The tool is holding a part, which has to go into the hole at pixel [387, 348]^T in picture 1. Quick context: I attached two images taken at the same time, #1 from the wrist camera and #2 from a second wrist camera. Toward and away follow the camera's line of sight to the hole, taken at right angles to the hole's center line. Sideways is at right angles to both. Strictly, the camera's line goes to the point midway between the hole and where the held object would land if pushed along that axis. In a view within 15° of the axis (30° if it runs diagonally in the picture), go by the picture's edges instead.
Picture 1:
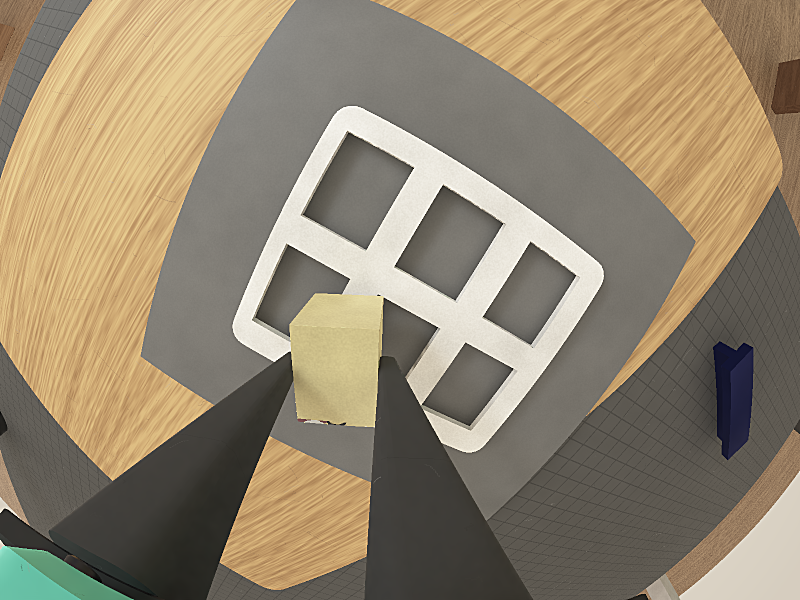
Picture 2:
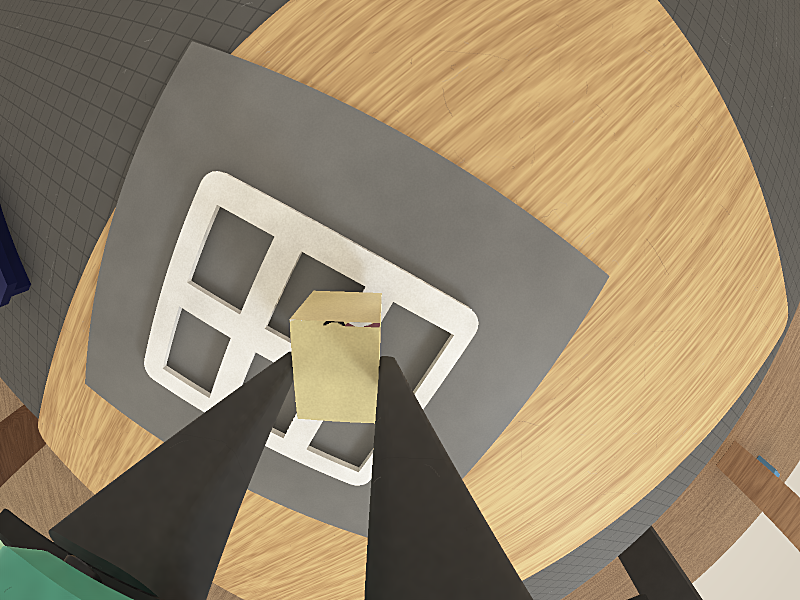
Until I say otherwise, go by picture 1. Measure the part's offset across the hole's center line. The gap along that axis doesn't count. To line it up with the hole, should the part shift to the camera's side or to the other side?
the other side

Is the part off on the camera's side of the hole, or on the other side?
the camera's side

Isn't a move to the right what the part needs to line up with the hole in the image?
Yes

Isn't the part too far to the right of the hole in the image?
No

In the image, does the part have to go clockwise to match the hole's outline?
Yes.

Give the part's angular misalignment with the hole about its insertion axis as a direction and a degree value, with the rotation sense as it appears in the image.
anticlockwise 27.4 deg
